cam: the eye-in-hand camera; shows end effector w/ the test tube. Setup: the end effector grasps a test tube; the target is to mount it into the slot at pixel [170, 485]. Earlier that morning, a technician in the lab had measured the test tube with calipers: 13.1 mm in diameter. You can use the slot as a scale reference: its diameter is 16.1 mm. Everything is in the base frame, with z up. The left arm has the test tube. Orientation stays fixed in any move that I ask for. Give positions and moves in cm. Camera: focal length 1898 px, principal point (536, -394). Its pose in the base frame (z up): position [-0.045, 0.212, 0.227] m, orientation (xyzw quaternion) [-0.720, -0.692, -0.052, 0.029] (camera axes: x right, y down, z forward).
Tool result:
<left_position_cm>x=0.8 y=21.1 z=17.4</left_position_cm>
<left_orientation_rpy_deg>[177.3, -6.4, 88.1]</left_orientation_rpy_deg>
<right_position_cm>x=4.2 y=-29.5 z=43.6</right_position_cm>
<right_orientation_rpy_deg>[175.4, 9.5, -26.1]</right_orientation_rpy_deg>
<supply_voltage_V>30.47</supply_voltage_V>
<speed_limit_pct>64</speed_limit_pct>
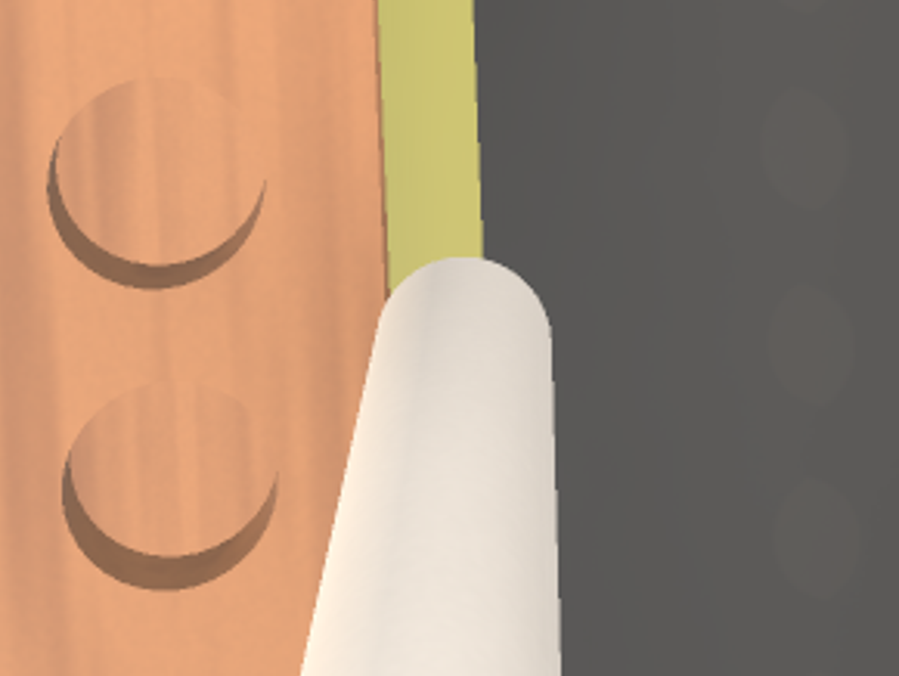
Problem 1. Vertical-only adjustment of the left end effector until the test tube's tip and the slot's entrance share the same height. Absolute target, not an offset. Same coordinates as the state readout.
x=0.8 y=21.1 z=17.1

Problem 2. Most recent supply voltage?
30.47 V

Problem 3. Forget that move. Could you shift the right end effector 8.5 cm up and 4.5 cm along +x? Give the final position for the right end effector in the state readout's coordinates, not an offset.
x=8.7 y=-29.5 z=52.1
